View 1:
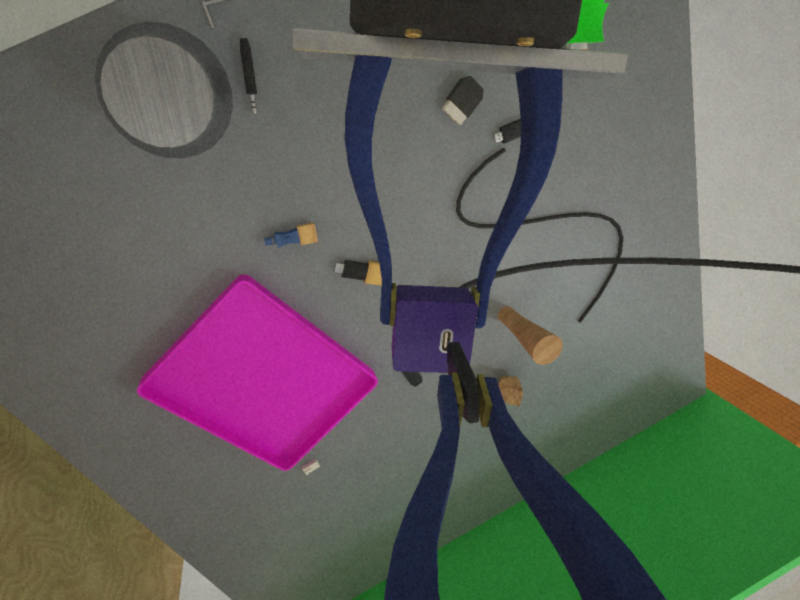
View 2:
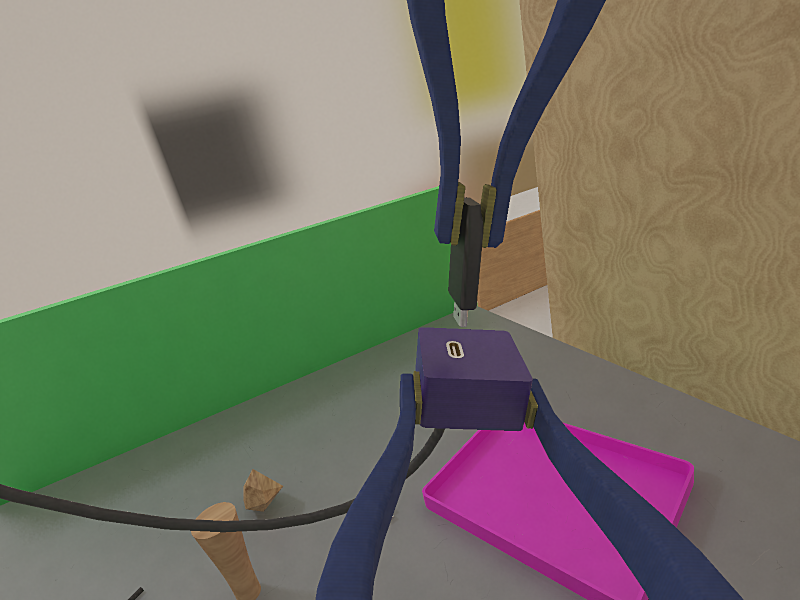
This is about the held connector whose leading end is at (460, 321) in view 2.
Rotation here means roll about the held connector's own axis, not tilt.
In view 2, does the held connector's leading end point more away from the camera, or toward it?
Away

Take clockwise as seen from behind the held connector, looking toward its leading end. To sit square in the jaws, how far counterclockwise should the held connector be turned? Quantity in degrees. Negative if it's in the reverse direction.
-8.3

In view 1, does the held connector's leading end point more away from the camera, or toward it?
Away
